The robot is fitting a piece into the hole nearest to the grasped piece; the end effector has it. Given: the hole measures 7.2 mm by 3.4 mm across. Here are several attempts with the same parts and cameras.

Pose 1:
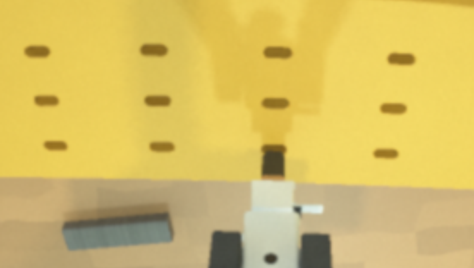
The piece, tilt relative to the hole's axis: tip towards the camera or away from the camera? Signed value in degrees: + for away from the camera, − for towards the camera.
0
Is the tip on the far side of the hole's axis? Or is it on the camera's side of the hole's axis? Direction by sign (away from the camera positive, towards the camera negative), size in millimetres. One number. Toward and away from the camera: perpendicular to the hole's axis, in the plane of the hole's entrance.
0.0
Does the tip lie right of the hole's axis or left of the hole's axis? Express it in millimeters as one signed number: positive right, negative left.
0.0

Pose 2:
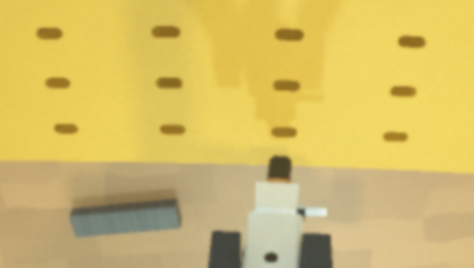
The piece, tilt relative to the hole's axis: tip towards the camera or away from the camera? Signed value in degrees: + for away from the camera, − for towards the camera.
2
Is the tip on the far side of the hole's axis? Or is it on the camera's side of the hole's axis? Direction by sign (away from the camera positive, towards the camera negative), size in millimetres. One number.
4.5
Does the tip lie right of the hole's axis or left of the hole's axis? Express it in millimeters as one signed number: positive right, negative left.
-0.8

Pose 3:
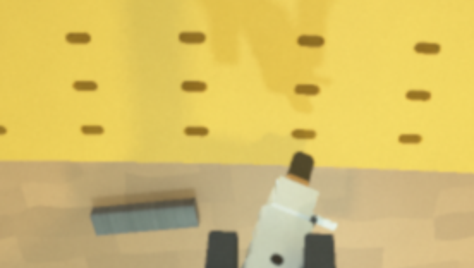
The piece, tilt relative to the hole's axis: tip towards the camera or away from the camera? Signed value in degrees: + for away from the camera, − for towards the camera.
1
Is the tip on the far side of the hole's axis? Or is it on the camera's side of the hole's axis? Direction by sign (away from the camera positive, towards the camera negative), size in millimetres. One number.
-1.7
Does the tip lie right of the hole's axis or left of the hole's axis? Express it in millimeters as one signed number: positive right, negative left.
0.1

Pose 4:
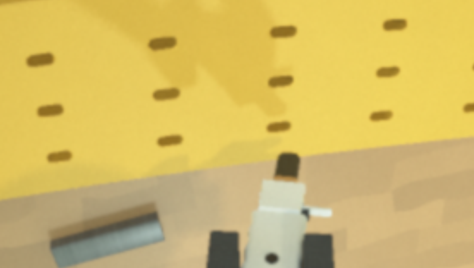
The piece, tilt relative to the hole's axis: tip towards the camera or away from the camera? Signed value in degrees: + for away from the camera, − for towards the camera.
7
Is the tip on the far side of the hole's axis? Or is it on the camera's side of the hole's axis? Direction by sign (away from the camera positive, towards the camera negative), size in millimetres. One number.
1.4

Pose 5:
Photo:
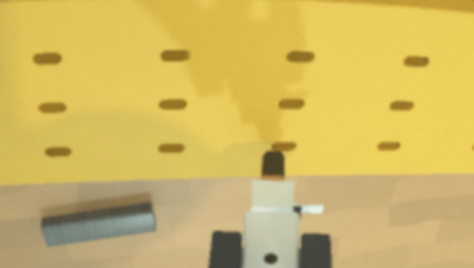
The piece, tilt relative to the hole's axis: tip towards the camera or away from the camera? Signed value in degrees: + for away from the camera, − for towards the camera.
7
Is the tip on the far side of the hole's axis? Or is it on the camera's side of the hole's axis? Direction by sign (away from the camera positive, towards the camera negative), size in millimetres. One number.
-1.6
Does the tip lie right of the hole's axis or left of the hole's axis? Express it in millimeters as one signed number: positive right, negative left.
-3.1

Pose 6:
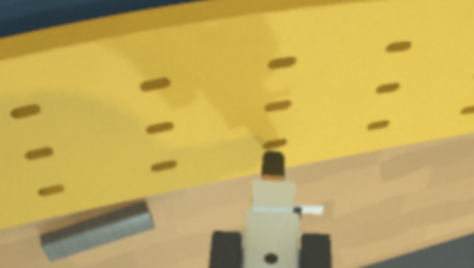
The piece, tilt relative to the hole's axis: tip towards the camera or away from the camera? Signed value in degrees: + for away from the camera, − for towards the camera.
17
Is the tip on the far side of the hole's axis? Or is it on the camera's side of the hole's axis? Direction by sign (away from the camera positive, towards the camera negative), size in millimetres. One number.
-0.4
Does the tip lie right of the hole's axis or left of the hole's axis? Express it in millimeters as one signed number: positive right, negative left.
-1.2

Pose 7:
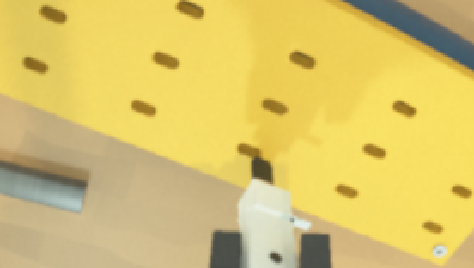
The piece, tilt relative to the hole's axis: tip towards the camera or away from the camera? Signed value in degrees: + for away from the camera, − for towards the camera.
-1
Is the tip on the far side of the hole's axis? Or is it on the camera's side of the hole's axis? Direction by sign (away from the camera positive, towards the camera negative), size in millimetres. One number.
3.1
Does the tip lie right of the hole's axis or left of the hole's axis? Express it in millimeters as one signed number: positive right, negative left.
3.3

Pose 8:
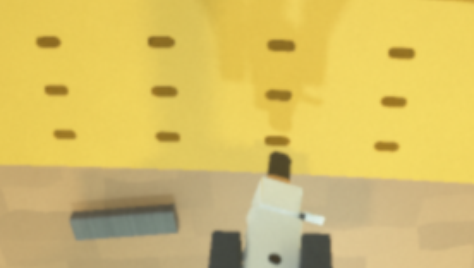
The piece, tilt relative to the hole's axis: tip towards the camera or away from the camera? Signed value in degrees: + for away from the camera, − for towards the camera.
0
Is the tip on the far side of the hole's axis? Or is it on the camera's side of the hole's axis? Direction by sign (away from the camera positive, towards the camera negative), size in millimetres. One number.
-0.5
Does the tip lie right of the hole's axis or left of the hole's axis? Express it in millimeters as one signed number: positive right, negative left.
1.2
